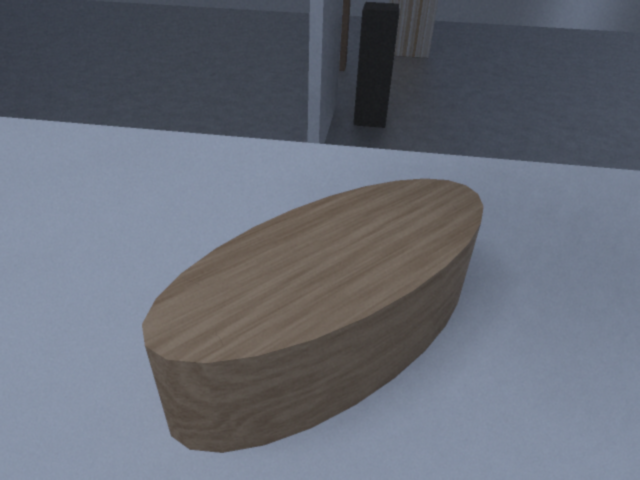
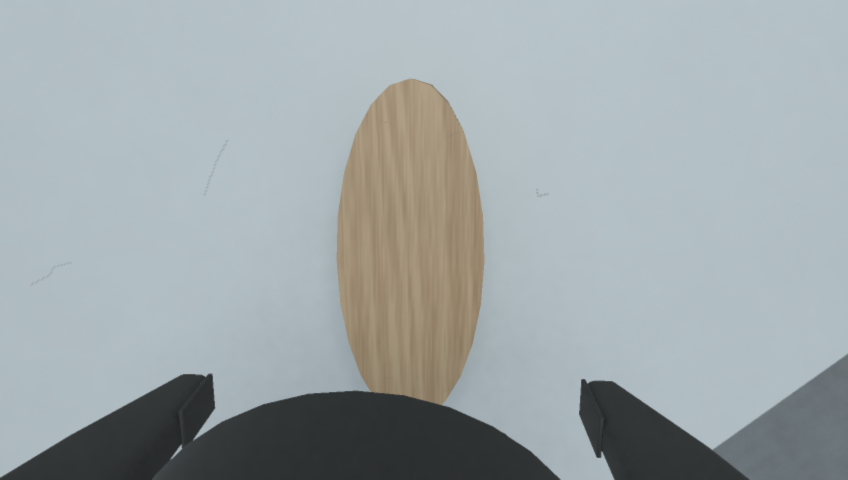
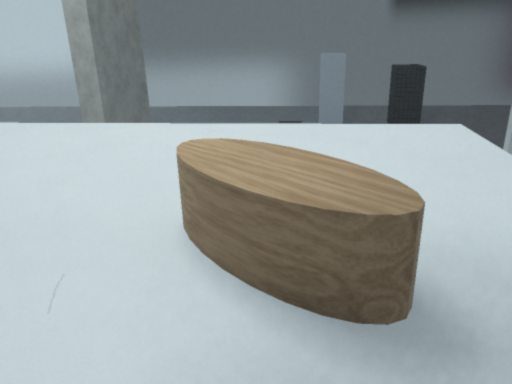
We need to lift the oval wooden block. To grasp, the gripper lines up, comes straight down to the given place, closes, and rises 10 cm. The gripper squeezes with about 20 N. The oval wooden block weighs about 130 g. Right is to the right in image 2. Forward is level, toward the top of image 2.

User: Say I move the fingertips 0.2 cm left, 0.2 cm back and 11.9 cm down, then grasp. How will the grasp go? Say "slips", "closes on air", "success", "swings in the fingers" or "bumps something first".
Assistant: success
